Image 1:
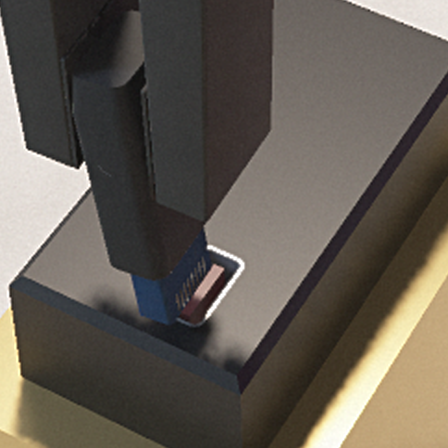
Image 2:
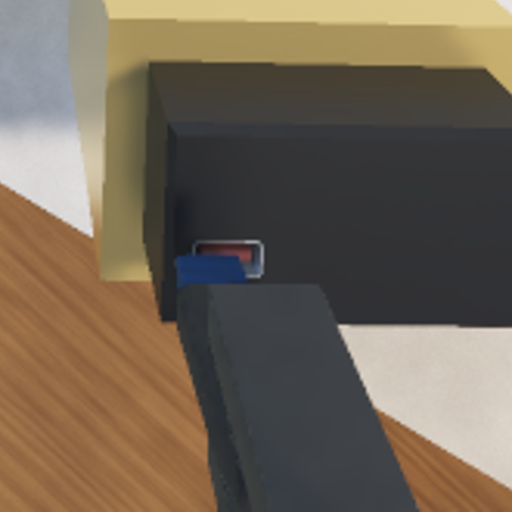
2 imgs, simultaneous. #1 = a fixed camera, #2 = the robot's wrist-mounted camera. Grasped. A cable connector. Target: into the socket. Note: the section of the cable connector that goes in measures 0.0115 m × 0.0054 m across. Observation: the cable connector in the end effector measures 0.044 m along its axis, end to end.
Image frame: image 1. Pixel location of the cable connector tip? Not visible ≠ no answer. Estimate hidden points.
(176, 290)

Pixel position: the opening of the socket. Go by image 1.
(201, 286)

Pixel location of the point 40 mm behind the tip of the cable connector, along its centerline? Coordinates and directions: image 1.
(127, 73)

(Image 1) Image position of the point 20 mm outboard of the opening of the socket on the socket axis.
(197, 191)

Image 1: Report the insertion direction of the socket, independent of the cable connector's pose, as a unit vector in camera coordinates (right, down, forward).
[-0.03, 0.76, 0.65]

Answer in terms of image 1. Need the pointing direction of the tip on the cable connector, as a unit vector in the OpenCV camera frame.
[0.09, 0.80, 0.60]

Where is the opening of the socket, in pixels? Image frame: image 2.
(228, 258)

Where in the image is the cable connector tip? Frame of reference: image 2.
(207, 270)

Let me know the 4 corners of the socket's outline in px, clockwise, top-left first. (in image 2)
(196, 241), (261, 242), (260, 276), (194, 275)

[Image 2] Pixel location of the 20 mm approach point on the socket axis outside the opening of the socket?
(259, 352)

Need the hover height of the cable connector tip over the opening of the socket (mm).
4 mm

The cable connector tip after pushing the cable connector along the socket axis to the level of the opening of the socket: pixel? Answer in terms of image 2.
(202, 253)

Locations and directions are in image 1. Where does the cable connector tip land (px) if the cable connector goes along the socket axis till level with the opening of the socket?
(177, 308)

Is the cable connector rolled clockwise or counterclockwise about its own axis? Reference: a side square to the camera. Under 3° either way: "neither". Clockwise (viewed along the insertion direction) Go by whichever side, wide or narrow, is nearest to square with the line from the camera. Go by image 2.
clockwise

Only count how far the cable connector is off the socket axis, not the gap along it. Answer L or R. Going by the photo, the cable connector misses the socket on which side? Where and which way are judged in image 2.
L

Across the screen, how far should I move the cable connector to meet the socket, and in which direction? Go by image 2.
4 mm to the right

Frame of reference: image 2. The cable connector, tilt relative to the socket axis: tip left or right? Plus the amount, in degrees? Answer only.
left, 2.8°

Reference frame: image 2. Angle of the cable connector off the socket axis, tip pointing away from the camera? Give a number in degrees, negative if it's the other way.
7.3

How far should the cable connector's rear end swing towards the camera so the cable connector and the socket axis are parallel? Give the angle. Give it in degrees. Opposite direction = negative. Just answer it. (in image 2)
-7.3

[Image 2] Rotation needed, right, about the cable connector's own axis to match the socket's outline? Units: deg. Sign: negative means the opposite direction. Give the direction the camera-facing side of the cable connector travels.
1.9

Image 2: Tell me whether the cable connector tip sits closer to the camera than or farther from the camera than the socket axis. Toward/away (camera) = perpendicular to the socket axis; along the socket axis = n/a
closer
